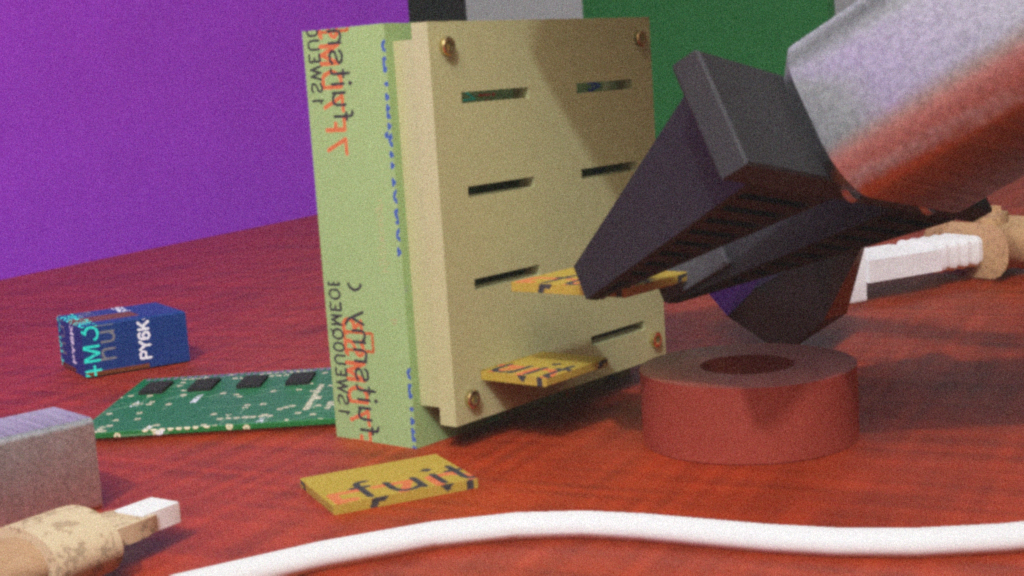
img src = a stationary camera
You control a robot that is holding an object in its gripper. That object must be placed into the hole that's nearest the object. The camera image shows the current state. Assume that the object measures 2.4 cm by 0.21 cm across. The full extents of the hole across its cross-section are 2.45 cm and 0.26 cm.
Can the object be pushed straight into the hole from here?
Yes. It's lined up and straight, so slide it straight in.

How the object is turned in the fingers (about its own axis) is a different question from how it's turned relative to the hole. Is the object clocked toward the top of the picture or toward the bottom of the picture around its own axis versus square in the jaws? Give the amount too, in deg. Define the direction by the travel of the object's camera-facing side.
Down, 11 degrees

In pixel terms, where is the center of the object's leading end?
[543, 278]

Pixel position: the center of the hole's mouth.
[508, 276]

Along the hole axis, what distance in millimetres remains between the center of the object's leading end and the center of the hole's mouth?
11 mm

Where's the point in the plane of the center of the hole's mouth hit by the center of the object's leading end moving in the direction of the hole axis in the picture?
[508, 276]

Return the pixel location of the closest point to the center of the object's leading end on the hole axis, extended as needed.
[543, 278]
